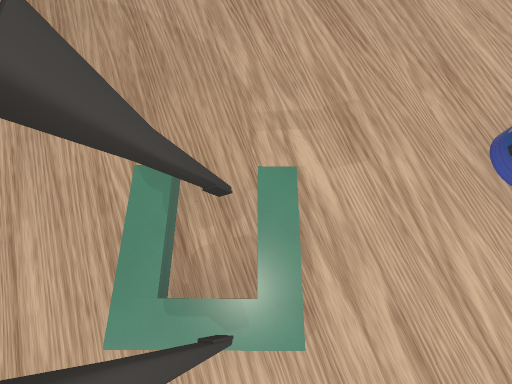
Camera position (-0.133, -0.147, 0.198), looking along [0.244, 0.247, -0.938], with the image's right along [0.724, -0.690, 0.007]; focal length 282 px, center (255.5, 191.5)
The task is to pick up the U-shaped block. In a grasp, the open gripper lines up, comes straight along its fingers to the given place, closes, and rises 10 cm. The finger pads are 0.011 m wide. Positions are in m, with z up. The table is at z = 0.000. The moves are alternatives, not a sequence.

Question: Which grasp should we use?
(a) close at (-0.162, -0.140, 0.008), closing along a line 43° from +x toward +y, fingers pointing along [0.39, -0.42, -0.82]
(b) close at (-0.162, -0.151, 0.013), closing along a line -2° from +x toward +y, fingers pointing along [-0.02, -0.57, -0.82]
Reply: (a)

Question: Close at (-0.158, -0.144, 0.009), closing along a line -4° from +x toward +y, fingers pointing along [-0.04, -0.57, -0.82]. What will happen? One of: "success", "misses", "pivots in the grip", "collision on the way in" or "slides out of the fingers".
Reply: collision on the way in

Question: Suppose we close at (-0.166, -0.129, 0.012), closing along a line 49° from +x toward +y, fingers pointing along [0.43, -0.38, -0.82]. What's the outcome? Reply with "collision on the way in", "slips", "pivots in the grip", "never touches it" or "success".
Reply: success

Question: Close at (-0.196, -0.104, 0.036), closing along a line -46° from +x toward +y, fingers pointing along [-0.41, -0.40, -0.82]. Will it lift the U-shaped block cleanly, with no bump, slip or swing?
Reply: No

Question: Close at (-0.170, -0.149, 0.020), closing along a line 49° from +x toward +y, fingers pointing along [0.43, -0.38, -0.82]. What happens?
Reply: It's held firmly, and lifts cleanly.

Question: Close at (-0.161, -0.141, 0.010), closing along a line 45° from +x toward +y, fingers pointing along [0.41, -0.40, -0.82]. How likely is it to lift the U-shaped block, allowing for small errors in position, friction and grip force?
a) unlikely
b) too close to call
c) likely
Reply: c

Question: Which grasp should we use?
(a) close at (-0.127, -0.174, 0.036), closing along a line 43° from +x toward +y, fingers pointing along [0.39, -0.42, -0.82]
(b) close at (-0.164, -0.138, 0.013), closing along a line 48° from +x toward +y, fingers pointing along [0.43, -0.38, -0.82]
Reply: (b)
